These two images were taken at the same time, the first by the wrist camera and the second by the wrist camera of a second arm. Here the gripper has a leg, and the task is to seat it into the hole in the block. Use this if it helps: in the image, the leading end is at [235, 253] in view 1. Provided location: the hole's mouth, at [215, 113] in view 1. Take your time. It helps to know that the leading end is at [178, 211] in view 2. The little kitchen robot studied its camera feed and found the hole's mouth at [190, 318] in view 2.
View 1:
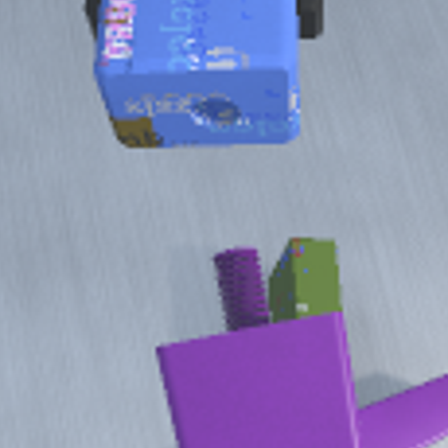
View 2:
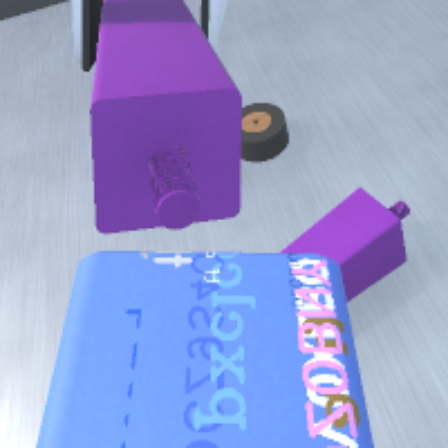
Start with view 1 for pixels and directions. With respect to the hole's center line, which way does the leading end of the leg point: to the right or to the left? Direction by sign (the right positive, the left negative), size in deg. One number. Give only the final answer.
-12
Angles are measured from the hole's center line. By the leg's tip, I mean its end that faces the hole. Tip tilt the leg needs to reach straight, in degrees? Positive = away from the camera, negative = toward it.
+11°
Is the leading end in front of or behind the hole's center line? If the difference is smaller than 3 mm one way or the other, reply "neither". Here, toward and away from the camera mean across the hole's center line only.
Behind
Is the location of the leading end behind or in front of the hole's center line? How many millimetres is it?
Behind, 6.3 mm
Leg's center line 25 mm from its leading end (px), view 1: [262, 399]
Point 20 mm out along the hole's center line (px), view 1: [212, 215]
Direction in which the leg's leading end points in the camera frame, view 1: [-0.18, -0.98, 0.05]
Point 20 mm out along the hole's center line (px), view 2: [196, 201]
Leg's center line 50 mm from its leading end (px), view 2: [153, 82]
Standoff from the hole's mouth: 23.9 mm
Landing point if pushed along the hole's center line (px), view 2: [168, 349]
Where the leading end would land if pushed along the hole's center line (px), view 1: [236, 132]
